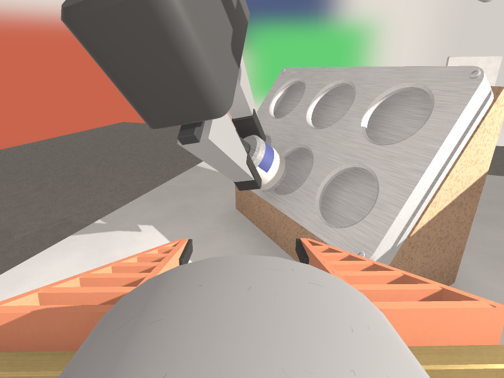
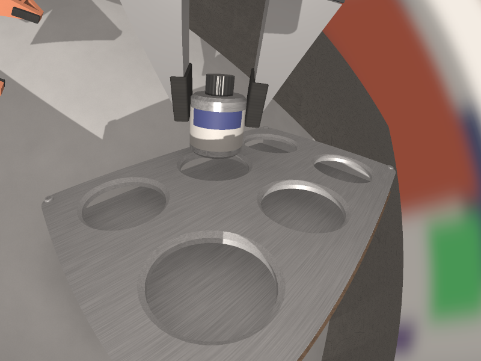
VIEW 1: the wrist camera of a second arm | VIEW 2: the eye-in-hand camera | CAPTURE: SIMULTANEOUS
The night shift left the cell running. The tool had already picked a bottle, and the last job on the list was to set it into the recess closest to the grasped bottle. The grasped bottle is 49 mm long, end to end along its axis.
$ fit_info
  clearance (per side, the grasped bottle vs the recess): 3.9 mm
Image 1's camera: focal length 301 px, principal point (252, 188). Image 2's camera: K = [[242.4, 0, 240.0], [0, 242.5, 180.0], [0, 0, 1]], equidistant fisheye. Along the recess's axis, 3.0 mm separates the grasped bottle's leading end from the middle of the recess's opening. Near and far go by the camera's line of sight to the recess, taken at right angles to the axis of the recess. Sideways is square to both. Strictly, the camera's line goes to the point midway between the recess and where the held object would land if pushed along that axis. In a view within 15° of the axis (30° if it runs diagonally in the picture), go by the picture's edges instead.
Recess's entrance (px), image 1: (290, 169)
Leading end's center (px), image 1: (273, 174)
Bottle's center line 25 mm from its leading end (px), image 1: (253, 160)
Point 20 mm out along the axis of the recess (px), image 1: (273, 157)
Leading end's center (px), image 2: (215, 149)
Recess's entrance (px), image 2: (214, 163)
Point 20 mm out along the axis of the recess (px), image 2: (215, 131)
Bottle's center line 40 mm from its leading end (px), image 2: (219, 89)
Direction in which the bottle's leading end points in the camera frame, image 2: [-0.09, 0.87, 0.48]
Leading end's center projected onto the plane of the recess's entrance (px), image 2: (215, 153)
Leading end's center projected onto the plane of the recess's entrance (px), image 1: (275, 176)
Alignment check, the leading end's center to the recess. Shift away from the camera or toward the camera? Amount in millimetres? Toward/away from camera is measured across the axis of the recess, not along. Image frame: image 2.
Toward, 15.5 mm
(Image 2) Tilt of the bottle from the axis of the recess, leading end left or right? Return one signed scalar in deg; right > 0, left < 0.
-2
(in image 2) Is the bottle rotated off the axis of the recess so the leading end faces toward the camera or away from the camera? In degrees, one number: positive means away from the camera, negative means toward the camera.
2
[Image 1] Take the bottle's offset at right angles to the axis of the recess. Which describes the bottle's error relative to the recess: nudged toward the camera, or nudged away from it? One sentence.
It's nudged away from the camera.
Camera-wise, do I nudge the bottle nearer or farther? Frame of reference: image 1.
nearer
